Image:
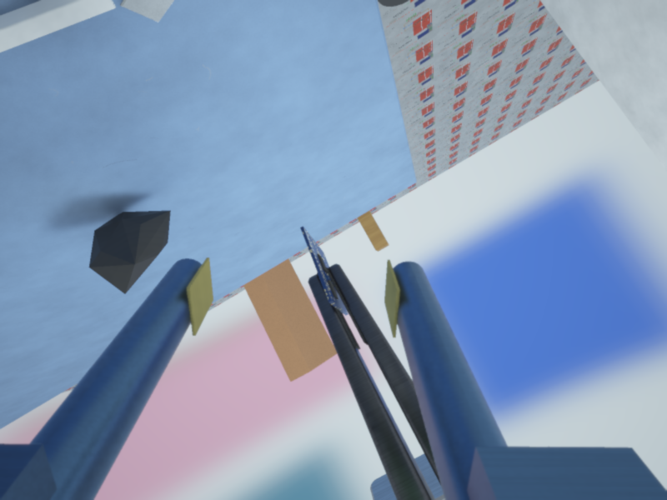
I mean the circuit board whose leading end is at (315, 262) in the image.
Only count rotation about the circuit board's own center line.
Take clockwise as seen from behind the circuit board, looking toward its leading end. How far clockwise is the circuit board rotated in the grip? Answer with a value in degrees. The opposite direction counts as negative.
-6
